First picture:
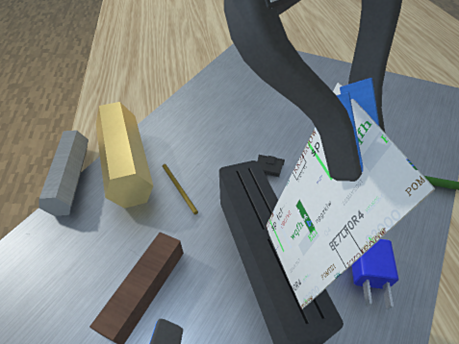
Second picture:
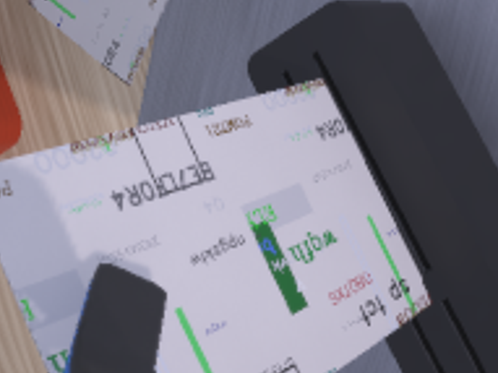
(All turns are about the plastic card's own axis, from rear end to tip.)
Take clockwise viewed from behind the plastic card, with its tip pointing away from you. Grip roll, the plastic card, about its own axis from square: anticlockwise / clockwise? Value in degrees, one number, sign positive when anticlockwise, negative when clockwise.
-26

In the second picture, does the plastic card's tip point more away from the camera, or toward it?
away

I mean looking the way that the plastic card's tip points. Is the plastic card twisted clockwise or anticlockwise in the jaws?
clockwise
